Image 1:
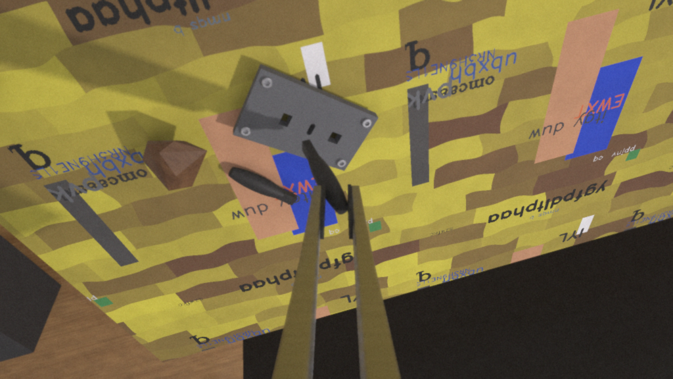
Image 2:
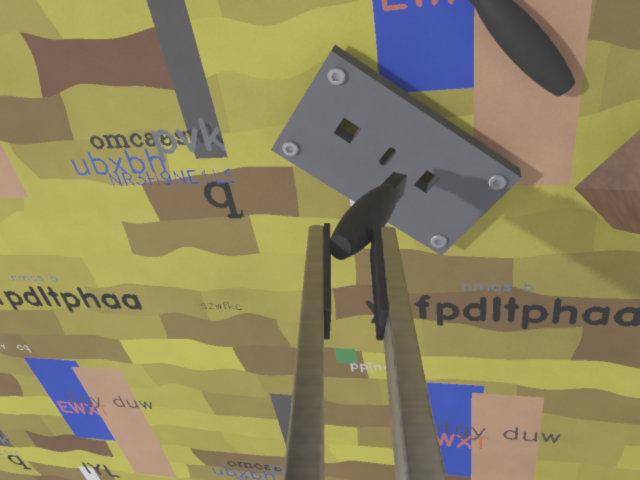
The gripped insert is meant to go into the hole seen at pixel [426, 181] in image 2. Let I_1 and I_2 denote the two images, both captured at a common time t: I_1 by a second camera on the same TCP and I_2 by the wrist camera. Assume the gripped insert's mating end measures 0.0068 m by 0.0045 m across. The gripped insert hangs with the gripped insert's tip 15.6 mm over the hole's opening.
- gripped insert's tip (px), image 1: x=305, y=144
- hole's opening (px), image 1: x=285, y=120
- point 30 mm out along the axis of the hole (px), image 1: x=291, y=149
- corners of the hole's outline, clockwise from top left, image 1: x=283, y=112, x=292, y=116, x=287, y=127, x=278, y=124
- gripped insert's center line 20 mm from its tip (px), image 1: x=319, y=168
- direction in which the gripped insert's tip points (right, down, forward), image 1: [-0.42, -0.71, 0.57]
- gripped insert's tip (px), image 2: x=399, y=182
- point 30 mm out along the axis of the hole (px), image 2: x=421, y=232
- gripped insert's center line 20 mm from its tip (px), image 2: x=378, y=205
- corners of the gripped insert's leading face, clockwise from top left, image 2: x=393, y=171, x=407, y=174, x=404, y=194, x=390, y=190
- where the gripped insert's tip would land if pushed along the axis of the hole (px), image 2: x=403, y=159
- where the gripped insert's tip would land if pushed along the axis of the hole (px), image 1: x=301, y=130
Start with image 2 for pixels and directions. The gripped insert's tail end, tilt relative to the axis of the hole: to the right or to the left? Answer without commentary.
left
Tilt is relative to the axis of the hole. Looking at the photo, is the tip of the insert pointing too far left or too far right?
It's pointing too far right.
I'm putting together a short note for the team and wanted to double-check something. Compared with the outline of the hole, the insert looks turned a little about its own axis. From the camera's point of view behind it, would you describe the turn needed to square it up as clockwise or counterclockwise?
Clockwise
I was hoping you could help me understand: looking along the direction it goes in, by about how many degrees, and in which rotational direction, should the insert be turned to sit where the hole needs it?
28° clockwise
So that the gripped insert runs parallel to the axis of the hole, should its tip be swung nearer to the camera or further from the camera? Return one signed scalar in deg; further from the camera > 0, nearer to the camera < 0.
-10
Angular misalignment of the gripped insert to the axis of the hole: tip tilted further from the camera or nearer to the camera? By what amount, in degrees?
10° further
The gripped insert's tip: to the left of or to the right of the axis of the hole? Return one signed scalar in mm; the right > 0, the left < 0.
-8.9
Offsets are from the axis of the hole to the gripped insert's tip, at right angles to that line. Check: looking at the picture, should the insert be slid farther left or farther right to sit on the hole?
Farther right
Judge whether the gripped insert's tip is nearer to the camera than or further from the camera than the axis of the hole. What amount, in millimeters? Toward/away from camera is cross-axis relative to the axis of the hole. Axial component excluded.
7.7 mm nearer
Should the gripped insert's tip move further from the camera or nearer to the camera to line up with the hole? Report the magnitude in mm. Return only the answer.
7.7 mm further
